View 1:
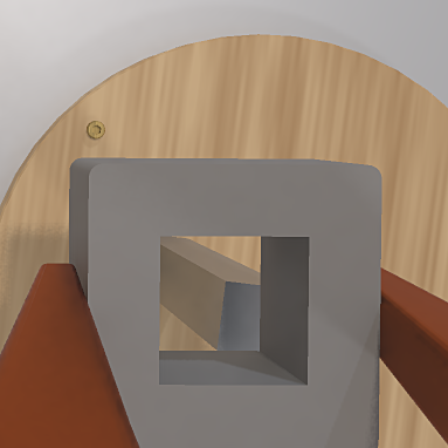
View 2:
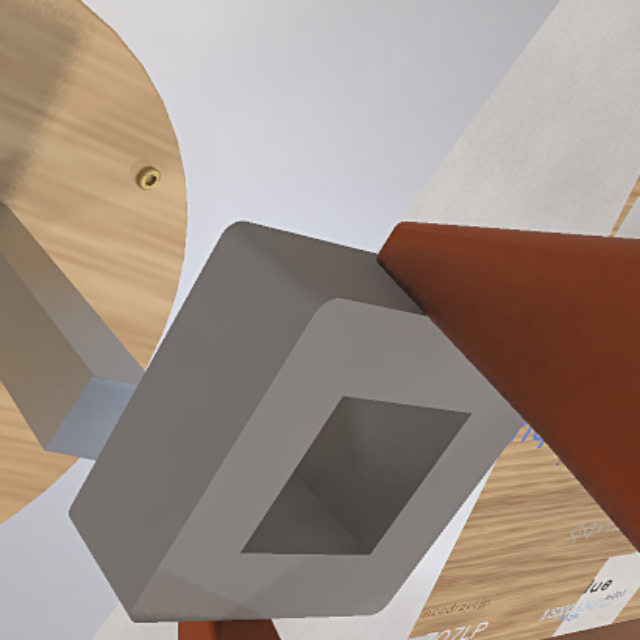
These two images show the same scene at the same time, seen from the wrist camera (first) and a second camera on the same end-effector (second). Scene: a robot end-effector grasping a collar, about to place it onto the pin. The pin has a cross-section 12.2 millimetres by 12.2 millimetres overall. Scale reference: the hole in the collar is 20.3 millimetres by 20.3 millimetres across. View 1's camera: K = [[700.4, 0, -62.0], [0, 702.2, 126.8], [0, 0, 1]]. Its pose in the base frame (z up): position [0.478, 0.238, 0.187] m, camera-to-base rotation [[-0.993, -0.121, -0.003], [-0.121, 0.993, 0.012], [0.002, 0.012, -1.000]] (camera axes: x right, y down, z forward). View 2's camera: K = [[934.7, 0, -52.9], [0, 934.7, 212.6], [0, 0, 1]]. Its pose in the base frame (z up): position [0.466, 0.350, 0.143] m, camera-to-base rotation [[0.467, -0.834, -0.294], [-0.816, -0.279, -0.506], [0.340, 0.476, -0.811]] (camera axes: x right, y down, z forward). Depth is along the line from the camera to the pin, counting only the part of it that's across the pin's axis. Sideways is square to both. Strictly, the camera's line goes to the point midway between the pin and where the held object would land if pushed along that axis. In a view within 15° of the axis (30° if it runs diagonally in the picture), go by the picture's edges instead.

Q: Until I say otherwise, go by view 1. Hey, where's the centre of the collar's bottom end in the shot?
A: (195, 285)

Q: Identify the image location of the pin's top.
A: (255, 319)

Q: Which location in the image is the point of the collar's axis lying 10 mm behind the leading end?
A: (221, 302)

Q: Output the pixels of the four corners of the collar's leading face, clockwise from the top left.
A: (69, 157), (324, 158), (321, 413), (67, 412)

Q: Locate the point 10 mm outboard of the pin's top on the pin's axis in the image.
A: (284, 337)

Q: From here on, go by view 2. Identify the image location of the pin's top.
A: (104, 421)

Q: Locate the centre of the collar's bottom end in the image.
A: (272, 395)

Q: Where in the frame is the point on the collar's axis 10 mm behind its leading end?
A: (330, 454)

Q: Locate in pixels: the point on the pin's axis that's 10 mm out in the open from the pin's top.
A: (144, 476)

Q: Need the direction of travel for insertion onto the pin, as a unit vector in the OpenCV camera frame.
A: [-0.34, -0.48, 0.81]

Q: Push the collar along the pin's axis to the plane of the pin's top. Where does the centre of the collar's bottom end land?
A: (210, 332)

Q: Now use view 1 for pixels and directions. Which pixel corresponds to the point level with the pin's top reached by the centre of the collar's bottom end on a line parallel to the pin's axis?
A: (169, 268)

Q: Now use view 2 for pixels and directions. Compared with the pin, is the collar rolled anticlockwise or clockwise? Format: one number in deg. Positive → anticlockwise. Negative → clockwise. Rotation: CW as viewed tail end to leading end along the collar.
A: 6.6

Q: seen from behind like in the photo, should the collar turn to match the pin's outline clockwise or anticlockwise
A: clockwise

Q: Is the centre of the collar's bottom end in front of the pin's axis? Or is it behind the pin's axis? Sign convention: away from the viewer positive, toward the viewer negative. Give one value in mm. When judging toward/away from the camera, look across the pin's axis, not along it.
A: 0

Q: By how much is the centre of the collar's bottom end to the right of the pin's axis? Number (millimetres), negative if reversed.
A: 18

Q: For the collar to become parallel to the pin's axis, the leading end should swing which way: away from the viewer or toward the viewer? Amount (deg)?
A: 0.0°

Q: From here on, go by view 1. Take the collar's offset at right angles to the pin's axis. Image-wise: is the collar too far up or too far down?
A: Too far up

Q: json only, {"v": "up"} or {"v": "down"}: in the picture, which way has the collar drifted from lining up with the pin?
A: {"v": "up"}
